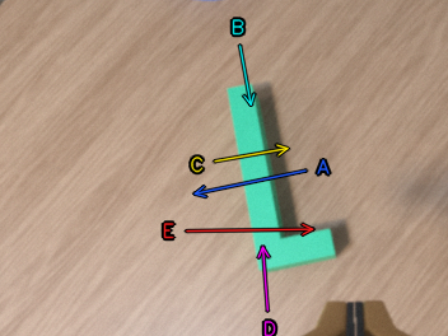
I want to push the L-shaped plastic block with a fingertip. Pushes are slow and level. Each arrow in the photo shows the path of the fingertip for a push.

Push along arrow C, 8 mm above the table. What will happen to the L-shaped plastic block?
It slides, and turns clockwise by about 40° (seen from above).
